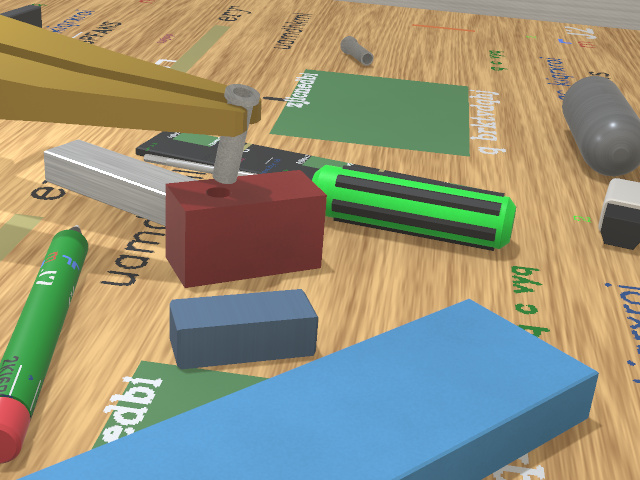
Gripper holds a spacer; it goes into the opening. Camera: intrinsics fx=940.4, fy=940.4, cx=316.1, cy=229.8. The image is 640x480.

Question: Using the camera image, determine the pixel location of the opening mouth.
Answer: (218, 192)

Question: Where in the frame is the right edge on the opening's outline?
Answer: (231, 192)

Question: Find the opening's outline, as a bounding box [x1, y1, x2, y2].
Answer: [205, 187, 231, 197]

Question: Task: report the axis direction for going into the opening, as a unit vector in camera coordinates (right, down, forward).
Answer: [-0.07, 0.90, 0.43]

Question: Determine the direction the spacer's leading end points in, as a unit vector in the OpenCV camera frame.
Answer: [-0.23, 0.80, 0.55]

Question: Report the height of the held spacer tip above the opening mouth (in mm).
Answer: 4

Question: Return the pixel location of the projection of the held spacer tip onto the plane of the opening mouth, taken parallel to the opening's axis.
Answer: (224, 188)

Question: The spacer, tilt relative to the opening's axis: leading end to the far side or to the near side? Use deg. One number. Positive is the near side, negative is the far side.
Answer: -9

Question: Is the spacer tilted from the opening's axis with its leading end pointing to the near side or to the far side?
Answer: Far side

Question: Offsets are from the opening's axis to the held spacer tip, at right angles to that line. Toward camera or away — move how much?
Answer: 3 mm toward the camera.

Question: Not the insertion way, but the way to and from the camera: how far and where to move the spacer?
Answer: 3 mm closer to the camera

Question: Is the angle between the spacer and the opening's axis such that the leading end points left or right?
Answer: Left
